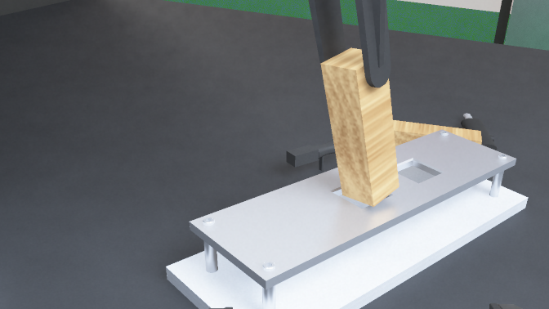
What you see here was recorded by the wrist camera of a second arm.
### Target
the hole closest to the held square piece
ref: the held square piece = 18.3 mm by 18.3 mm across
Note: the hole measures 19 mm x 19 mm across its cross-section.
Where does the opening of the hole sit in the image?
(361, 192)

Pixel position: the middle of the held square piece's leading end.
(370, 191)

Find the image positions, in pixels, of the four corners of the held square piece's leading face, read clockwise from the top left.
(342, 195), (368, 176), (399, 186), (373, 206)

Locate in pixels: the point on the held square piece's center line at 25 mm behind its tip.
(364, 142)

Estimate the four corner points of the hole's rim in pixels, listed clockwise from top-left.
(332, 191), (361, 179), (390, 194), (361, 207)

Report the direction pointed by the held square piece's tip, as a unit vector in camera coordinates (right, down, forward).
[0.13, 0.81, 0.57]

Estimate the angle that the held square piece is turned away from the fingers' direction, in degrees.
0

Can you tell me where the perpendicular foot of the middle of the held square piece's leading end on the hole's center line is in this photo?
(362, 187)

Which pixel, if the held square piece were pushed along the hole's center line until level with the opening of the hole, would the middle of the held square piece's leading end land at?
(370, 196)

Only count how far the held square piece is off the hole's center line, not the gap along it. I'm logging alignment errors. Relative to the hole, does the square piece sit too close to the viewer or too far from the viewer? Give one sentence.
It sits too close to the viewer.

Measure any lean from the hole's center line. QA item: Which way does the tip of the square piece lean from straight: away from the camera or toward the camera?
The tip leans 5° away from the camera.

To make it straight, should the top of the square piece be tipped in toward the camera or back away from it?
It should be tipped 5 degrees back away from the camera.

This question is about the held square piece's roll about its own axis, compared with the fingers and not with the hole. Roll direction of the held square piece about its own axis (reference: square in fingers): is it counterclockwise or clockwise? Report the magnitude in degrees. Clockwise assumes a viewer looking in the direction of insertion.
4 degrees clockwise

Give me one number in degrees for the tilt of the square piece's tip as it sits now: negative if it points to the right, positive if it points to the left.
-11°

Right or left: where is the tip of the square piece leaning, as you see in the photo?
right

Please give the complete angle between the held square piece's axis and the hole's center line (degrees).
12
